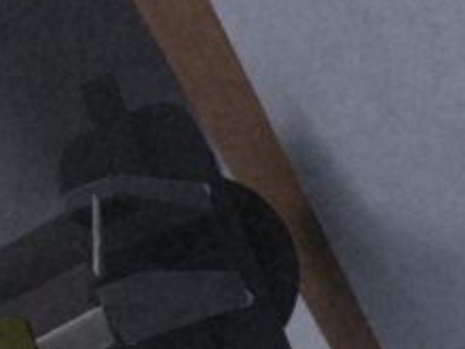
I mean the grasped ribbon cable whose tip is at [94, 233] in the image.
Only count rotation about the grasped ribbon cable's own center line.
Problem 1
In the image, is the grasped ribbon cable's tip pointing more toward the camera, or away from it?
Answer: Toward

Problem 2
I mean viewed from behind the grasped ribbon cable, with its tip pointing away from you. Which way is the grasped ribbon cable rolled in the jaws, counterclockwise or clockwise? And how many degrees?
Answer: Counterclockwise, 18.3 deg

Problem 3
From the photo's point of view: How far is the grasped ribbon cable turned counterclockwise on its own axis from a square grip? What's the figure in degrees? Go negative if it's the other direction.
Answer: -18.3
